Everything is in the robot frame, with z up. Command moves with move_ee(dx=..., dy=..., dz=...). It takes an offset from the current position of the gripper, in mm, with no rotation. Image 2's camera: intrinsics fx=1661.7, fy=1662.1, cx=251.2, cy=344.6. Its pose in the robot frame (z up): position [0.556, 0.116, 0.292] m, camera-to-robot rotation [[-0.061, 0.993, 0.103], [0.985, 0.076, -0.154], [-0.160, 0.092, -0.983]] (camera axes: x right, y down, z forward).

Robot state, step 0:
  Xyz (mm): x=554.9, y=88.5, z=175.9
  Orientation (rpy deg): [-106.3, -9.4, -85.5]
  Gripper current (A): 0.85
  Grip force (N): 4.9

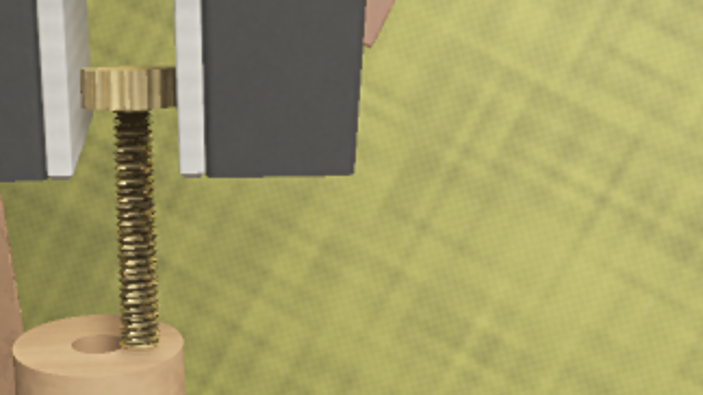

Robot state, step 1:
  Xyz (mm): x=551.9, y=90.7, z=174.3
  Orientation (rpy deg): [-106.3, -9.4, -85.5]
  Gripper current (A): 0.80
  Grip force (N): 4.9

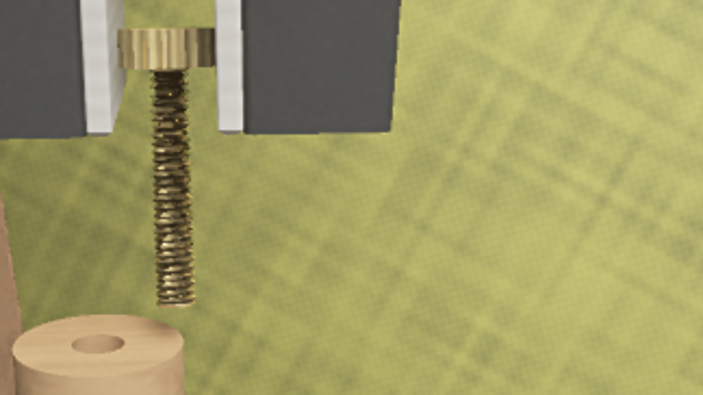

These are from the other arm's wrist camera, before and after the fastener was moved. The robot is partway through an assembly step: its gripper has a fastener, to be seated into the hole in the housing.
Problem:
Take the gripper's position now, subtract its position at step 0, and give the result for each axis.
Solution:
x=-3.0, y=2.2, z=-1.6
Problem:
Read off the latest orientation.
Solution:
[-106.3, -9.4, -85.5]
